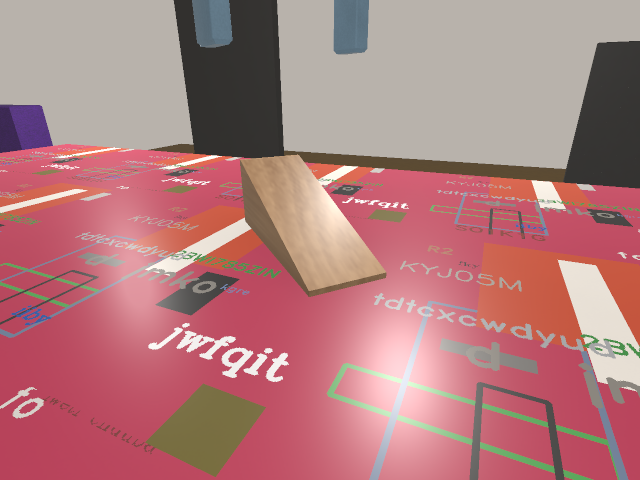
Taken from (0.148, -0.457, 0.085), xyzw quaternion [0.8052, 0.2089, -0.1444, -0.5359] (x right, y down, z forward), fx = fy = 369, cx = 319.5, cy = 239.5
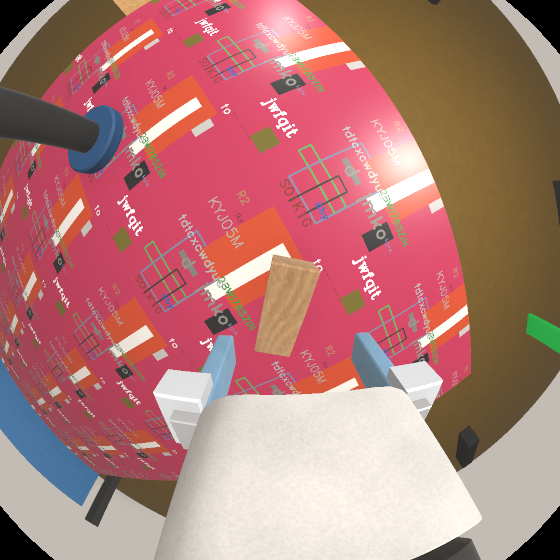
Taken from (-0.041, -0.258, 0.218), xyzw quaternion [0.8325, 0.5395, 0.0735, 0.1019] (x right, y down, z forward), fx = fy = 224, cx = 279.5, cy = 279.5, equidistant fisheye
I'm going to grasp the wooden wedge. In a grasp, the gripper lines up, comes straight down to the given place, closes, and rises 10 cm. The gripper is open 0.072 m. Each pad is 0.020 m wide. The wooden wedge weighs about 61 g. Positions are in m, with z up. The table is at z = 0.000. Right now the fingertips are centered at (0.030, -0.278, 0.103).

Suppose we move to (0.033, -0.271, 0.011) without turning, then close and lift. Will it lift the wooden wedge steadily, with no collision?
Yes

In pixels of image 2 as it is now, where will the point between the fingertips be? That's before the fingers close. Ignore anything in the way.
(295, 298)

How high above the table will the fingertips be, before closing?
0.011 m
